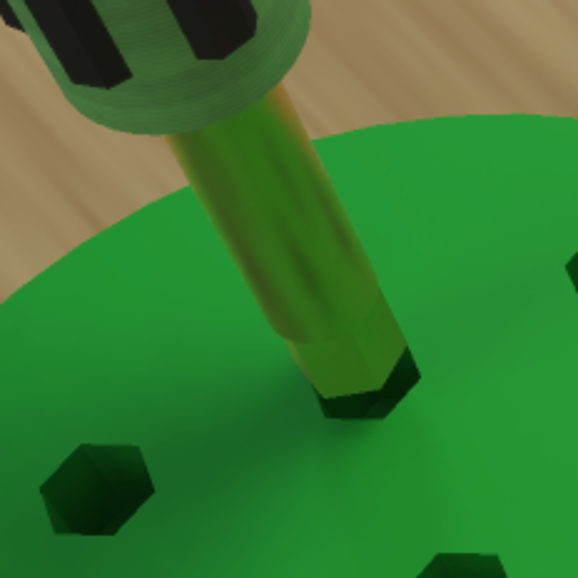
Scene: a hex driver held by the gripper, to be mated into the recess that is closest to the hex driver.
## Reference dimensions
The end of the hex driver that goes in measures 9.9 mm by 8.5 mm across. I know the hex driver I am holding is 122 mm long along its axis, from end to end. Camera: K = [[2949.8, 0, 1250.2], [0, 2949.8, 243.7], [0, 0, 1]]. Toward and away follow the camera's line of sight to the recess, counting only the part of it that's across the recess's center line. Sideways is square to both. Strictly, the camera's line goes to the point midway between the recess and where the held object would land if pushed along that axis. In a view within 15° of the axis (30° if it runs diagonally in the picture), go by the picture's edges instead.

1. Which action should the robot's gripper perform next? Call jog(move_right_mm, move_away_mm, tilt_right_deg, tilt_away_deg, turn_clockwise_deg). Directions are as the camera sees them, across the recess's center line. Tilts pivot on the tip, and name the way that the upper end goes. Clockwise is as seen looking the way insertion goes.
jog(0.1, 0.1, 0, -2, 13)
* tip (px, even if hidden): (353, 357)
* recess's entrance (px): (364, 376)
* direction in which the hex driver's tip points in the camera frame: [0.03, 0.56, 0.83]
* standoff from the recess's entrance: 3.6 mm
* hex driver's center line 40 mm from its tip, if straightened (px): (214, 91)
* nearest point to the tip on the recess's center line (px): (353, 355)
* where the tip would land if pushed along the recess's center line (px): (364, 377)
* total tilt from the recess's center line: 2 degrees
